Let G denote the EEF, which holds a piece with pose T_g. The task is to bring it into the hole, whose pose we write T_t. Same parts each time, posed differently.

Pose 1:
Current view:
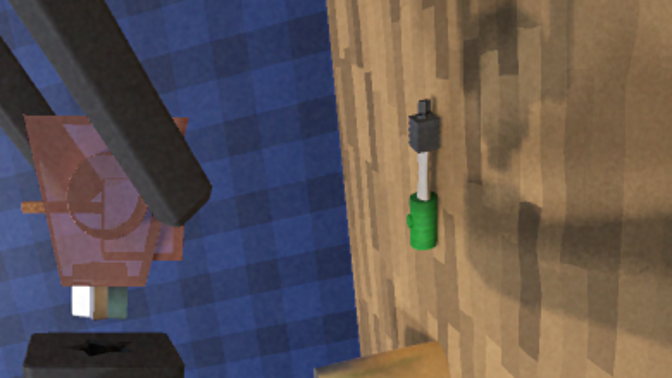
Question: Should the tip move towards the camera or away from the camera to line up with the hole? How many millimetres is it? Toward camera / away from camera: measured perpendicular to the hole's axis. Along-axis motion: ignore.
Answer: towards, 0.1 mm
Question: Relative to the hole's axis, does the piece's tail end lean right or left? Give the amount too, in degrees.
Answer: 0°
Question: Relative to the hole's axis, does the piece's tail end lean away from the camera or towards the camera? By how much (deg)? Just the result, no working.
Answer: 0°
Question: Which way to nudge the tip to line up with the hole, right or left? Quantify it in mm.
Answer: 0.0 mm
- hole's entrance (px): [101, 347]
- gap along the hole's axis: 6.1 mm

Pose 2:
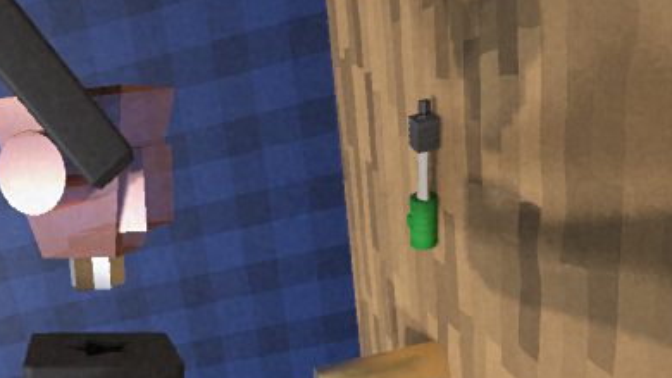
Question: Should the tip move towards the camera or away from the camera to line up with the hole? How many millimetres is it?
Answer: towards, 5.0 mm
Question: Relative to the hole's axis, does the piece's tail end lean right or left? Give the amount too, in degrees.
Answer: left, 5°
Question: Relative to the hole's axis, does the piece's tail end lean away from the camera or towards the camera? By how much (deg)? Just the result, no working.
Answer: towards, 2°
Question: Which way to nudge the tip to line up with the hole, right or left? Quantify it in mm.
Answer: right, 0.9 mm
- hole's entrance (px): [101, 347]
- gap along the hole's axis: 10.8 mm

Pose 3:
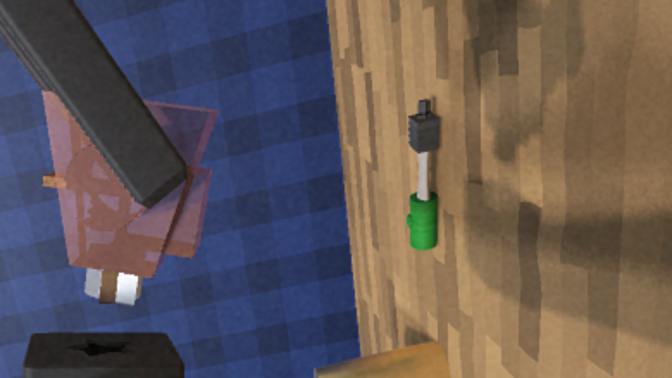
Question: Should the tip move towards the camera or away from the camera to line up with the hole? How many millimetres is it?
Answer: away, 0.1 mm
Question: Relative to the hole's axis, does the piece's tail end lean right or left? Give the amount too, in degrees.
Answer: right, 6°
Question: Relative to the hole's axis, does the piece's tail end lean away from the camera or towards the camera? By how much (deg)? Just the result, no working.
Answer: towards, 6°
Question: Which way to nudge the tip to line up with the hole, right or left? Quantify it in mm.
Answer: left, 2.2 mm
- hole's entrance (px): [101, 347]
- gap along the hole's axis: 9.3 mm

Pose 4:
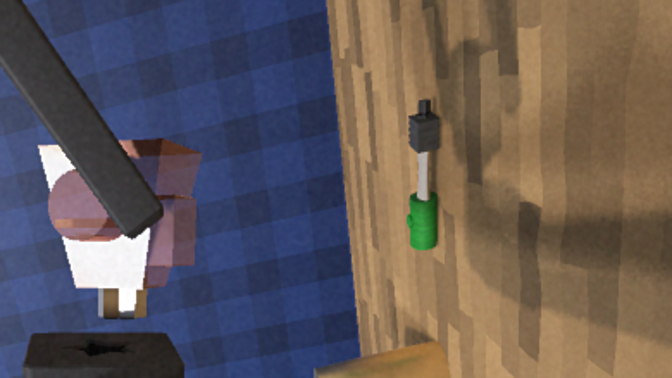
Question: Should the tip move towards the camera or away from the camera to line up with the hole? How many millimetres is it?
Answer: towards, 18.8 mm
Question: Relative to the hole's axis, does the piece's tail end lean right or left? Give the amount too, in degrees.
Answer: 0°
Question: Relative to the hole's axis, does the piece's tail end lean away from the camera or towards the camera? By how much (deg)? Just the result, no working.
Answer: away, 6°
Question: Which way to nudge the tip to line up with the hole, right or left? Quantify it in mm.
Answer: left, 4.0 mm
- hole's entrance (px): [101, 347]
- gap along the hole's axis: 2.2 mm

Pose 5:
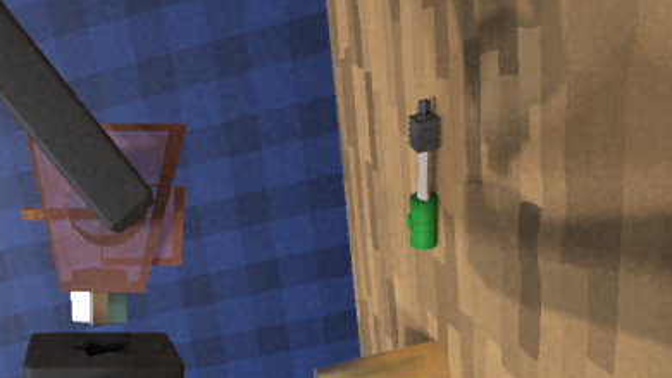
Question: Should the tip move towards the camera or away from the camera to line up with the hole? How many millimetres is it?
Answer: 0.0 mm
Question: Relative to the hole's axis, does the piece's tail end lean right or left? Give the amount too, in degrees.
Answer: 0°
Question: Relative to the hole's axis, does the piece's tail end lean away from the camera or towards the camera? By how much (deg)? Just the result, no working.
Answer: 0°
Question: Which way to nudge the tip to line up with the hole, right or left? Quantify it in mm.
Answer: 0.0 mm
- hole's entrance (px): [101, 347]
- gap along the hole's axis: 5.0 mm
